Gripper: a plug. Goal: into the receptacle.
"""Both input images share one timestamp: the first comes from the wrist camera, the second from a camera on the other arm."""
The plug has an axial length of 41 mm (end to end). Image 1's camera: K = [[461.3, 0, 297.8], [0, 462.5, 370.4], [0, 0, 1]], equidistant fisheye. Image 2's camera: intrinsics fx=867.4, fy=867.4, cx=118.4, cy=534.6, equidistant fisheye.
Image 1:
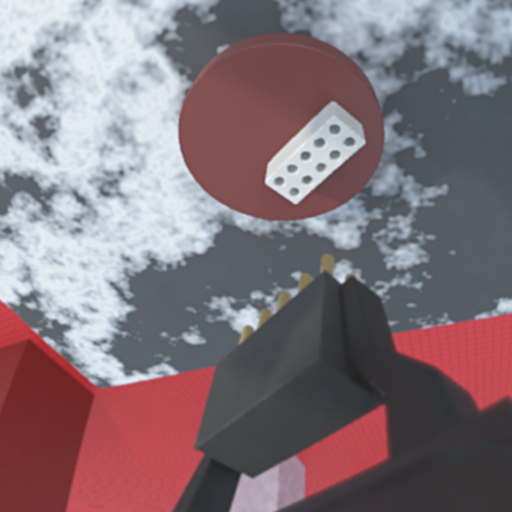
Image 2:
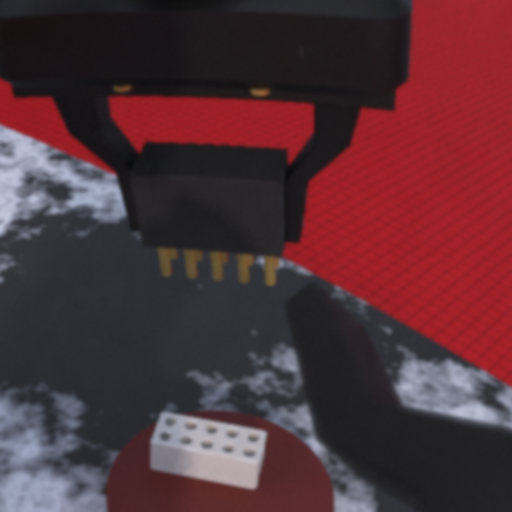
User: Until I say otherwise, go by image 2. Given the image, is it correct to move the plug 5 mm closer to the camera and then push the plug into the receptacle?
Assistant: Not yet. That move goes the wrong way. Tilt the plug's back end 7° right and 8° farther from the camera, pivoting on its leading end. Shift the plug 5 mm farther from the camera. Then slide it straight in.
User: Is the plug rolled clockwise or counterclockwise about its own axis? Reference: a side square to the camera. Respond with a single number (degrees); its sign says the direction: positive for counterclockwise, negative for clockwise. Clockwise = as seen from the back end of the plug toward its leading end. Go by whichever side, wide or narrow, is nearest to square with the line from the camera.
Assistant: -14
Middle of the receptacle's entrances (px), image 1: (313, 162)
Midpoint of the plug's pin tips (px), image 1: (296, 304)
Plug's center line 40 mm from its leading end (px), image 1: (280, 427)
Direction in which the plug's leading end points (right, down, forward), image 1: [0.08, -0.72, 0.69]
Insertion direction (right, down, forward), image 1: [0.03, -0.83, 0.56]
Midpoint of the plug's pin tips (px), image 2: (220, 268)
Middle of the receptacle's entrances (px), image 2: (209, 436)
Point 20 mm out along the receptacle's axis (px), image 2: (212, 396)
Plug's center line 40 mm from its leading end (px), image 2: (209, 162)
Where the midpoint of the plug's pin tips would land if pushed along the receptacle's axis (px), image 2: (208, 445)
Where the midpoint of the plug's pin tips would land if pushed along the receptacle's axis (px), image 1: (302, 156)
